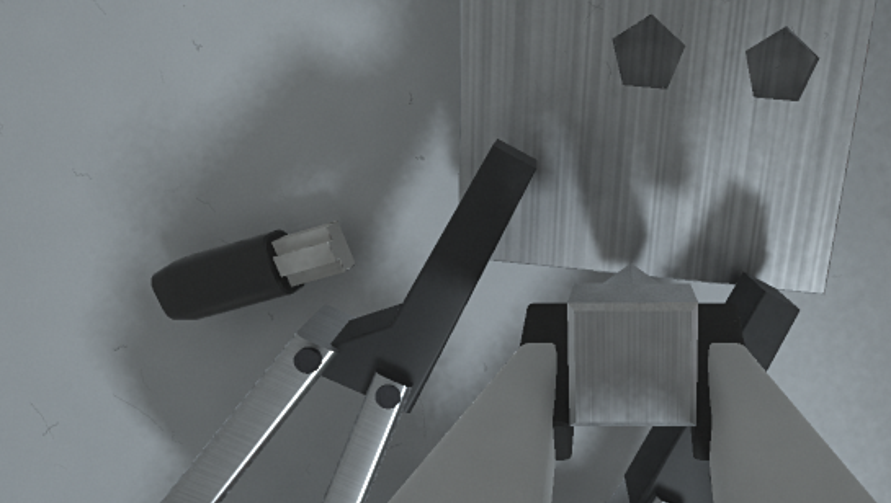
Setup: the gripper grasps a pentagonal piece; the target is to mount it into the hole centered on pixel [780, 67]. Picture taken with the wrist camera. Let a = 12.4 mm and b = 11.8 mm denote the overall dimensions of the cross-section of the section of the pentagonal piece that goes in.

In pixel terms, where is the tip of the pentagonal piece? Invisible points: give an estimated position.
(631, 294)

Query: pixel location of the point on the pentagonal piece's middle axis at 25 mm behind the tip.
(631, 322)

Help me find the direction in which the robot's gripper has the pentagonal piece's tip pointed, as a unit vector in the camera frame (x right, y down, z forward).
[-0.01, -0.22, 0.97]

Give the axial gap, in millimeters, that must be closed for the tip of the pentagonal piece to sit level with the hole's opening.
Unclear when looking along the axis: roughly 0 to 13 mm. A side view would settle it.

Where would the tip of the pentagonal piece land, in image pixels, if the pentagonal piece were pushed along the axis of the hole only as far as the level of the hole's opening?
(634, 278)

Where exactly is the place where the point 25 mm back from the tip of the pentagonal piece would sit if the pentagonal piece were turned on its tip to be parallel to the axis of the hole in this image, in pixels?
(620, 338)

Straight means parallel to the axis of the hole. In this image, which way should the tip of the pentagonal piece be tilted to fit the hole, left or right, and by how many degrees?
Right, 4 degrees

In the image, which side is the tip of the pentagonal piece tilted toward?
Left

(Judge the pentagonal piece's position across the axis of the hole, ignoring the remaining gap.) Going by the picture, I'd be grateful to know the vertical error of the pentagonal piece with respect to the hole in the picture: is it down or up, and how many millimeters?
Down, 44.1 mm

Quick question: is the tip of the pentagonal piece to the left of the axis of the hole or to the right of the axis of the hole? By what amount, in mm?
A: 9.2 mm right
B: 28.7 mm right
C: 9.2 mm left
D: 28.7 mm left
D

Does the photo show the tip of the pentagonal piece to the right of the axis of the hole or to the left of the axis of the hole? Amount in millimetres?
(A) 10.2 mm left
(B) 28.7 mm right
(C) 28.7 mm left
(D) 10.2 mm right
C

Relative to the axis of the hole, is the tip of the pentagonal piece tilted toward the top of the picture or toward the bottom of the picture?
down

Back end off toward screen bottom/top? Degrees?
Toward screen top, 7°
